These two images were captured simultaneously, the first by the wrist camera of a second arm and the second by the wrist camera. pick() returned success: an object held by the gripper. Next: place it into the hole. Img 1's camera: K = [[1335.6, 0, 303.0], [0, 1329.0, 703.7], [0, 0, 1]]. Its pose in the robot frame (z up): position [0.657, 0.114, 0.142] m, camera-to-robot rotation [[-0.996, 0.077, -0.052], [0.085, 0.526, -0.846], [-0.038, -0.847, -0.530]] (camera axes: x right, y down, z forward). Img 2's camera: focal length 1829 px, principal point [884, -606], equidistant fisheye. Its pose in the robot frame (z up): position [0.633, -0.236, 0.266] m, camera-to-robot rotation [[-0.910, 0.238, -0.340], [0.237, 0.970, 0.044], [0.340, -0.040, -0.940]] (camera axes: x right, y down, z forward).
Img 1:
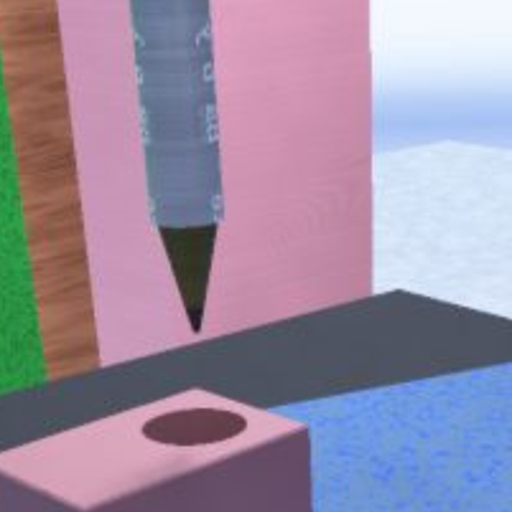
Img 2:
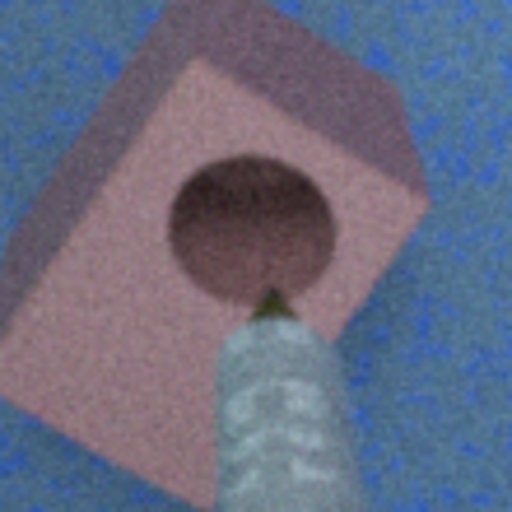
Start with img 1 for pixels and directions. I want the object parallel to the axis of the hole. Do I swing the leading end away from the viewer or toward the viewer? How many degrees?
Toward, 0.1 degrees
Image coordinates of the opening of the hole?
[194, 426]
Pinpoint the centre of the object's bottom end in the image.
[196, 332]
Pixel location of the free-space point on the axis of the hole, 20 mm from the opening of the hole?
[186, 328]
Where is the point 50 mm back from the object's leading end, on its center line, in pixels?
[173, 48]
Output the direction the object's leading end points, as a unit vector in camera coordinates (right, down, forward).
[0.04, 0.85, 0.53]
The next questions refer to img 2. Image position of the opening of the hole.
[252, 232]
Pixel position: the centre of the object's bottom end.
[271, 292]
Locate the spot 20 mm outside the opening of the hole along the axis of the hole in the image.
[256, 299]
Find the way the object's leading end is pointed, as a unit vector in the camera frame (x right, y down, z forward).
[-0.34, 0.04, 0.94]
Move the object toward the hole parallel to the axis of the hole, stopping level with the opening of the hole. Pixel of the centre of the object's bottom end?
[267, 228]
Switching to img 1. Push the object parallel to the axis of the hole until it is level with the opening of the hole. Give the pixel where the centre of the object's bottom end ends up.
[204, 425]
